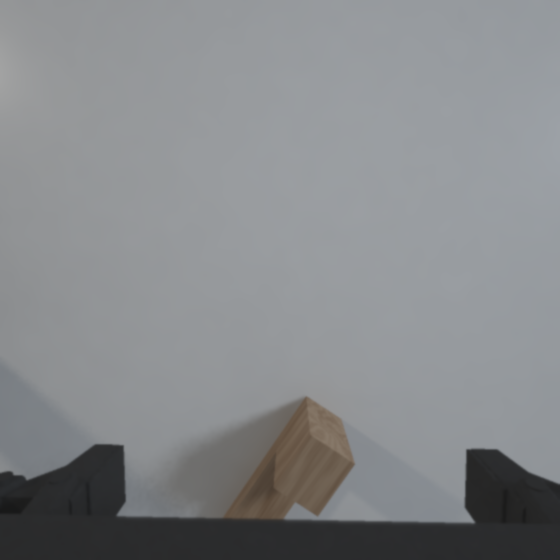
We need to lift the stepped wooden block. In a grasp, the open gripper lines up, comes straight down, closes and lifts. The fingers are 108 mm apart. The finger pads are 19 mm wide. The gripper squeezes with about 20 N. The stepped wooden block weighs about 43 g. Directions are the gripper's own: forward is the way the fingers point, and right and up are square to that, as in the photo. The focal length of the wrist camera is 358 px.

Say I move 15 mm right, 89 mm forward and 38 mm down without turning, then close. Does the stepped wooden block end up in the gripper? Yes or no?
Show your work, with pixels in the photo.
Open fingertips: [225, 444] and [415, 446]
Their height above the table: 22 mm
Way in: clear.
The fingers overlap it by 28 mm from their tips.
Width at the pads: 40 mm
Once gripped, the pads press on it head-on.
Weight: about 43 g
Center of mass: [292, 470], 21 mm horizontally from the middle of where it's gripped
The pads can hold that.
Answer: Yes

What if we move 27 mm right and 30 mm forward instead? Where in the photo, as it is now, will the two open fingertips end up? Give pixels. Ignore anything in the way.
[226, 428] and [498, 431]

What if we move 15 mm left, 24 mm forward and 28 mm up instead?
[114, 364] and [396, 366]

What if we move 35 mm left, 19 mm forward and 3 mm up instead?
[58, 434] and [345, 438]
